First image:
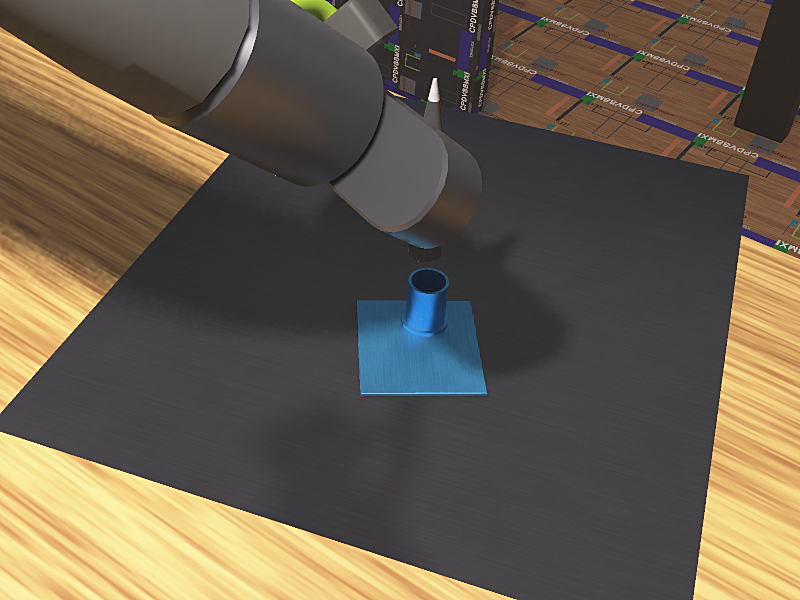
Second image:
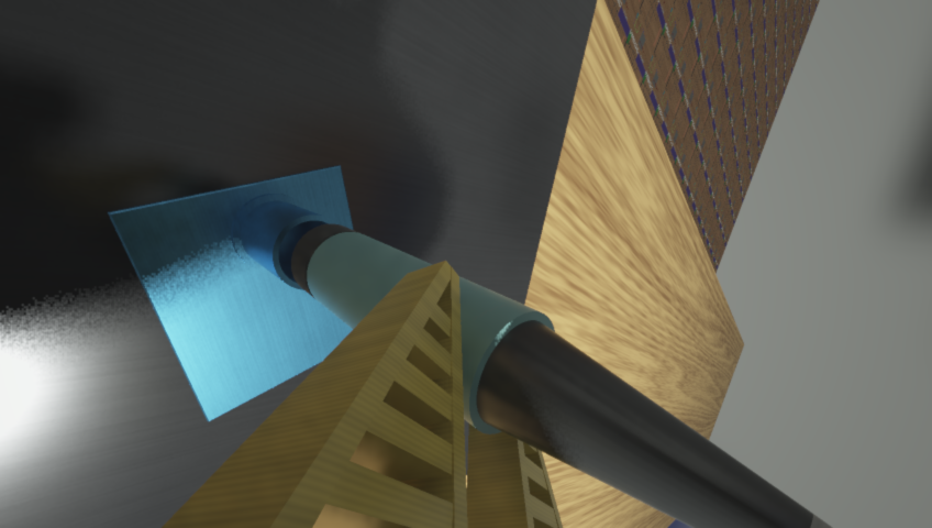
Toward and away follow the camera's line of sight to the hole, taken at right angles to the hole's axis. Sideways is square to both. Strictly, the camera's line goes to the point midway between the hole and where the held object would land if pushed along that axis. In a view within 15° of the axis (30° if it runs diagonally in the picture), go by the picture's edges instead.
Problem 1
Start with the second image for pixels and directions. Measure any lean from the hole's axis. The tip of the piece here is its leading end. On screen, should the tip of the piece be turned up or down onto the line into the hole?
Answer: down
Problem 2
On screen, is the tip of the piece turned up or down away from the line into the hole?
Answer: up
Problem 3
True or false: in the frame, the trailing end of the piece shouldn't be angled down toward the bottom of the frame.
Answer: True
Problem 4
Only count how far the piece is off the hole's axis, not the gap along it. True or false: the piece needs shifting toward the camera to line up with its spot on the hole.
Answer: False
